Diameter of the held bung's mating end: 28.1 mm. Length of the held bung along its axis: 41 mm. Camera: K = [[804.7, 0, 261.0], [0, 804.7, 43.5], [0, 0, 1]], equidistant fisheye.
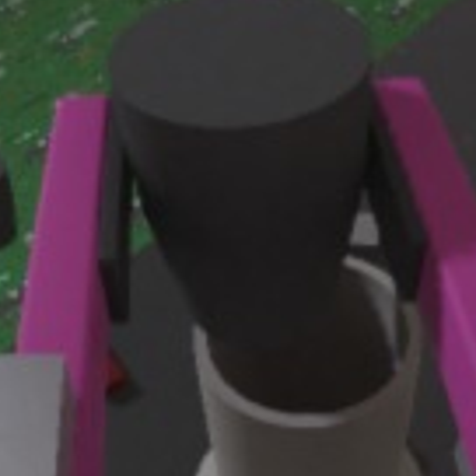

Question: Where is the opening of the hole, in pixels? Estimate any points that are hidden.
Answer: [307, 331]
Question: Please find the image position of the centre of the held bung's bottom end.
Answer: [260, 292]
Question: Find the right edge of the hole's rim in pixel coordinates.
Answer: [408, 325]
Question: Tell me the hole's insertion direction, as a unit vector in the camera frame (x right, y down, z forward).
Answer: [0.05, 0.86, 0.51]
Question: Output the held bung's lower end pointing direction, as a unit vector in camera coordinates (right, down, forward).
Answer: [0.06, 0.86, 0.51]
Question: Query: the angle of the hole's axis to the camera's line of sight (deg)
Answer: 39°
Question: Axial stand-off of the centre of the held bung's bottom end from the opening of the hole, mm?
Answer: 3.8 mm
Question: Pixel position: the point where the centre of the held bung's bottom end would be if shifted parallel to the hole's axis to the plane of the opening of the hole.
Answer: [262, 309]
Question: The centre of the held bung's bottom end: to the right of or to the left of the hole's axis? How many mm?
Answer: left, 6.4 mm
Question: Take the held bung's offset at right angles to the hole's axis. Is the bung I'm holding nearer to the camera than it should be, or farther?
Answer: It's farther than it should be.
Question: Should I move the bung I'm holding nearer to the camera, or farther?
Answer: I should move it nearer.
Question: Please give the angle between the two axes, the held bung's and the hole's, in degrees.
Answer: 1°
